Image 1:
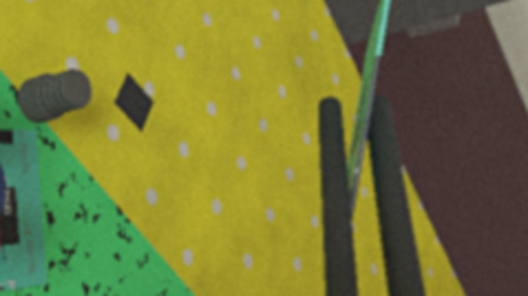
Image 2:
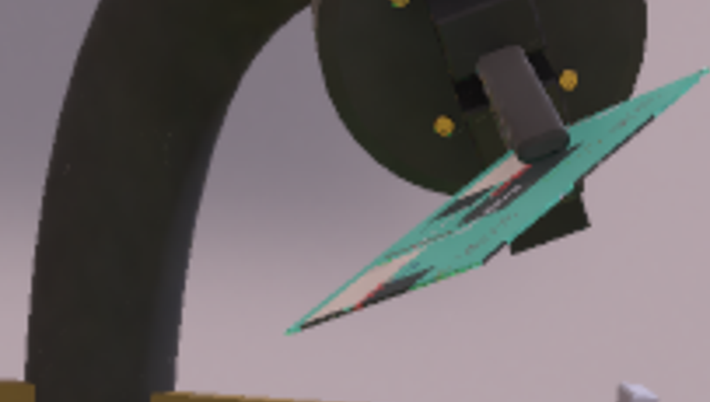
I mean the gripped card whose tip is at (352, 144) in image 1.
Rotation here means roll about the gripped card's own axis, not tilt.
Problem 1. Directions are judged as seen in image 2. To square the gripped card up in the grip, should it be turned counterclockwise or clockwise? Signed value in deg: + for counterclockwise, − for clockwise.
-12

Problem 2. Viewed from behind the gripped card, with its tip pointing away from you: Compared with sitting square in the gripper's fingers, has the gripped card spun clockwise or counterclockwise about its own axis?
clockwise

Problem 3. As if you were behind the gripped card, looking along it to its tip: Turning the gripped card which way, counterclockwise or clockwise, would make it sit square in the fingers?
counterclockwise

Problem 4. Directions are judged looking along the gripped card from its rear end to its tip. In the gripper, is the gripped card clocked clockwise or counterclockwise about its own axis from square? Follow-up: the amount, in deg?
12 degrees clockwise
